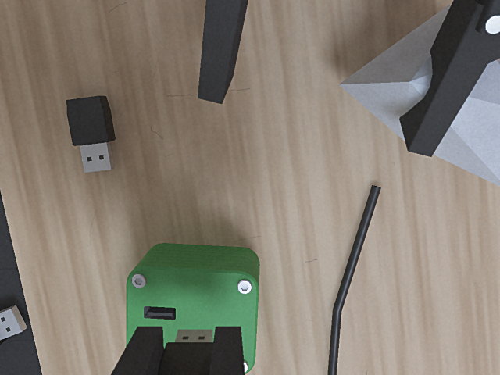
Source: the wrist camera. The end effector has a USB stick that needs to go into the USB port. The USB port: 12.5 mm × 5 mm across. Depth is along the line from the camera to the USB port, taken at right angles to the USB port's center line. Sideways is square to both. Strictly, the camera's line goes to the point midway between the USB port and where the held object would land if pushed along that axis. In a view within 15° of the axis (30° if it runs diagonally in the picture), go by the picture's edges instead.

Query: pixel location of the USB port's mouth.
(159, 313)
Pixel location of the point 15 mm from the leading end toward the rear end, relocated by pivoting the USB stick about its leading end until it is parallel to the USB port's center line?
(188, 356)
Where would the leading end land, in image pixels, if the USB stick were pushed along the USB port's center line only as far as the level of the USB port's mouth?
(203, 309)
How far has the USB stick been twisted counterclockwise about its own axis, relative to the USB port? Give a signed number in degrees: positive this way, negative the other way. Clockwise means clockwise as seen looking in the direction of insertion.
2
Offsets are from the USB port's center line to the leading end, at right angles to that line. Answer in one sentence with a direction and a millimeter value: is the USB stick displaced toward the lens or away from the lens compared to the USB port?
It is displaced 8.2 mm toward the lens.
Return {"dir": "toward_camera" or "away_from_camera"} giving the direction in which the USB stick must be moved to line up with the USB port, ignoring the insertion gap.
{"dir": "away_from_camera"}
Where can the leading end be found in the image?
(195, 334)
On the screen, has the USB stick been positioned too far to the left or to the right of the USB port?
It has been positioned too far to the right.
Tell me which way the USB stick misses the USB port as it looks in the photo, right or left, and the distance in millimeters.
Right, 15.2 millimeters
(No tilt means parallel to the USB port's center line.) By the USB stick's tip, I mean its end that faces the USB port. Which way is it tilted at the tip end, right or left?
left
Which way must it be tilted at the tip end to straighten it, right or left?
right
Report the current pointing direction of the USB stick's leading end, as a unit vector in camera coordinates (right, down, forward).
[0.00, -0.24, 0.97]
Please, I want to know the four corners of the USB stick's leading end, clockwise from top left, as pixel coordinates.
(178, 328), (212, 328), (213, 340), (178, 340)
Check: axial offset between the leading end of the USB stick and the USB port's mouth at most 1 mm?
No
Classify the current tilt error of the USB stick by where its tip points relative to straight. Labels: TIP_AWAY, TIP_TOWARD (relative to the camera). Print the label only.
TIP_TOWARD
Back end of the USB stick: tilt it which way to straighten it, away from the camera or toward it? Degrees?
Toward the camera, 3°
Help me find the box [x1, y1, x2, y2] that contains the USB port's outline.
[143, 306, 175, 319]
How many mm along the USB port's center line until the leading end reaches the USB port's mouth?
21.2 mm
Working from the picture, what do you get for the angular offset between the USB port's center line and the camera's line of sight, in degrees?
27
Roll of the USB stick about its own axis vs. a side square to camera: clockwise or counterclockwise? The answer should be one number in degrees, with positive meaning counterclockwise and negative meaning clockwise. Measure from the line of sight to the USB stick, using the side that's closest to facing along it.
12
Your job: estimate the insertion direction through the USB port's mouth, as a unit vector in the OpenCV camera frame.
[0.03, -0.16, 0.99]
